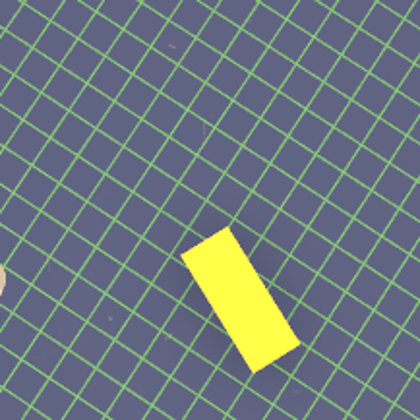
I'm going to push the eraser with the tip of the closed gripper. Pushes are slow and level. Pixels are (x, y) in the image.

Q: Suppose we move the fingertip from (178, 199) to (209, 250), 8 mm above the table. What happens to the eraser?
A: It slides along with almost no turn.
